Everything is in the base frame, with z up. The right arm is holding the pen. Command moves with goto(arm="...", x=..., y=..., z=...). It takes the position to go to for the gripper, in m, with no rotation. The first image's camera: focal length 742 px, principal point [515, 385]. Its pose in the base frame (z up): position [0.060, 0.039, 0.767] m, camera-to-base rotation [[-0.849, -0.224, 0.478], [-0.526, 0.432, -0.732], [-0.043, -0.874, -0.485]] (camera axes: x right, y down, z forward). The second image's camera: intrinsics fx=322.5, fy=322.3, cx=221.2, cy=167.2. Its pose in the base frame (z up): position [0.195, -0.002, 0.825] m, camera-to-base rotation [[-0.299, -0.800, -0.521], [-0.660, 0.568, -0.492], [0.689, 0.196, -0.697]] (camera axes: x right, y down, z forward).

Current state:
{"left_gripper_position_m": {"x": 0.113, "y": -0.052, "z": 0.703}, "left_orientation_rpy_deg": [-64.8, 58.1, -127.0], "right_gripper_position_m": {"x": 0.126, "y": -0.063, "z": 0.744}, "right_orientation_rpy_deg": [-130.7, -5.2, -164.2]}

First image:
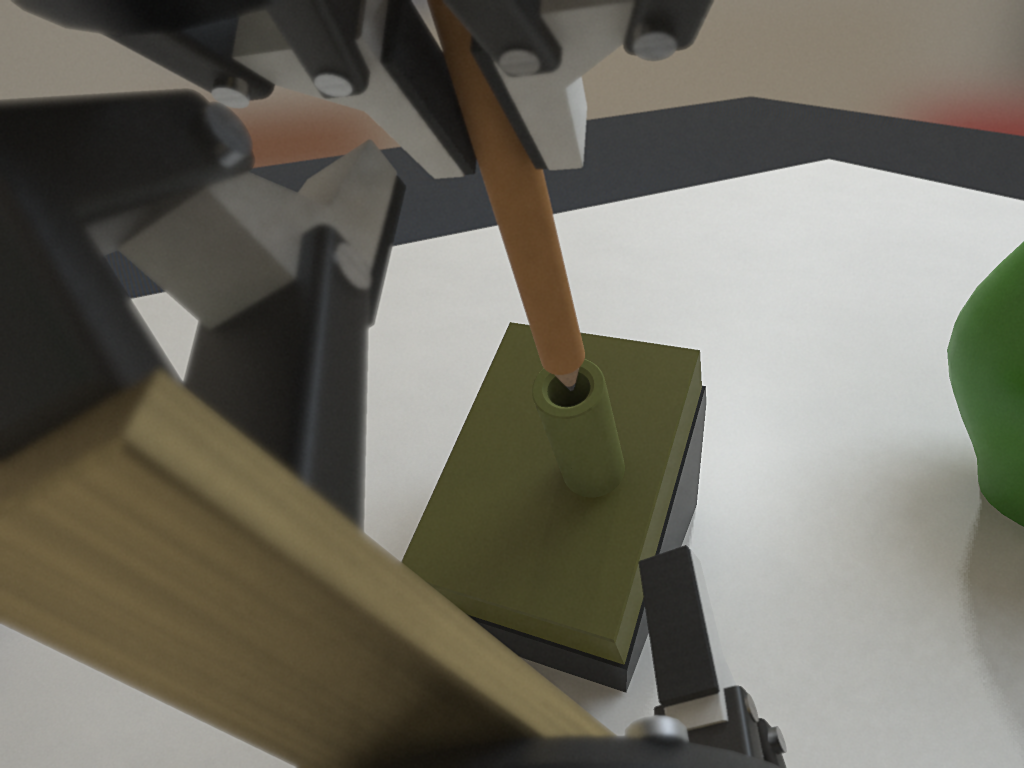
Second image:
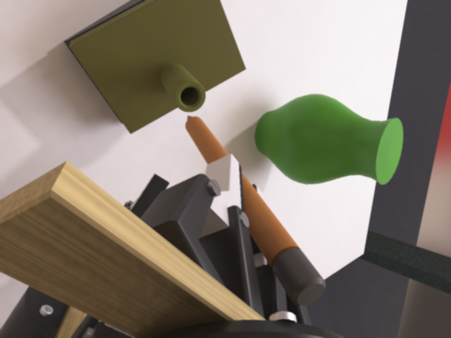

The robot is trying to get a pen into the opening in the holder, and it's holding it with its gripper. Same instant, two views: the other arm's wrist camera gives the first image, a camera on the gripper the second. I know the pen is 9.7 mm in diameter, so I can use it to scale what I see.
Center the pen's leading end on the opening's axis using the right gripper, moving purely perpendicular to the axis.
goto(arm="right", x=0.132, y=-0.068, z=0.747)
